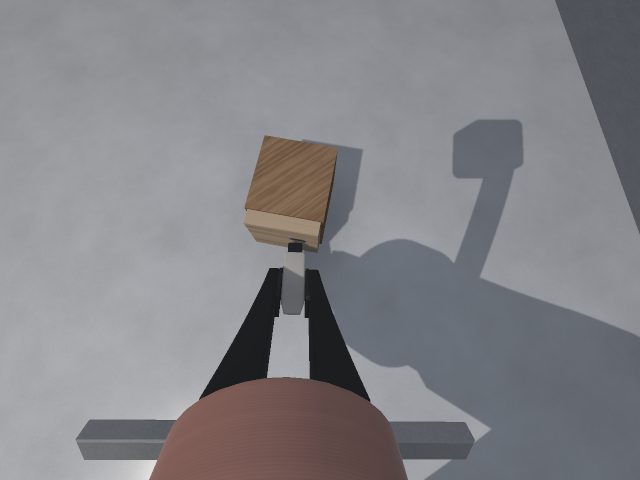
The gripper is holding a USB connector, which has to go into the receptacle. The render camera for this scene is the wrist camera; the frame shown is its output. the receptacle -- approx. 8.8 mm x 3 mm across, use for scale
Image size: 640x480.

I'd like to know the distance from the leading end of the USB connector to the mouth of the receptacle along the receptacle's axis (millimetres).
2.1 mm
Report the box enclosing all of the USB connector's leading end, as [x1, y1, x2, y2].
[288, 242, 302, 244]
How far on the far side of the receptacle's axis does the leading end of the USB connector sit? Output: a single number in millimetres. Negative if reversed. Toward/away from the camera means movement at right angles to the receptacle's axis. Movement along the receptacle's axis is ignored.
+0.8
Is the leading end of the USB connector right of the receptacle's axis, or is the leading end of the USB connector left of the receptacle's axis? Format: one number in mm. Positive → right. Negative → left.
-0.8
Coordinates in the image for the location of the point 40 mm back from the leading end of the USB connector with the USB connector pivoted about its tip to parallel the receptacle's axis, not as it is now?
[280, 312]
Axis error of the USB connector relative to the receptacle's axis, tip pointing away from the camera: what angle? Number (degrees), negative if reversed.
+15
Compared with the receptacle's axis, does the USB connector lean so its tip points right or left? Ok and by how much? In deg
Left, 8°
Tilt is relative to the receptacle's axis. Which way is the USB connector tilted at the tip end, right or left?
Left
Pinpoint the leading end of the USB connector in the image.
[295, 243]
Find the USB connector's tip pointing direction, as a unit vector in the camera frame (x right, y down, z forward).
[0.01, -0.87, 0.49]
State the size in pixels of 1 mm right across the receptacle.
1.7
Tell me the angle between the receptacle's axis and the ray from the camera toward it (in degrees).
74°
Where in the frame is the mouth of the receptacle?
[297, 240]
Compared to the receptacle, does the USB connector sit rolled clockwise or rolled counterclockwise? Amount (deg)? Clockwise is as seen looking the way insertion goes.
Hard to tell from this view: somewhere between 24° clockwise and 9° counterclockwise. A closer look or another angle would help.
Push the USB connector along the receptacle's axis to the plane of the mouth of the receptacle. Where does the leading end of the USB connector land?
[296, 240]
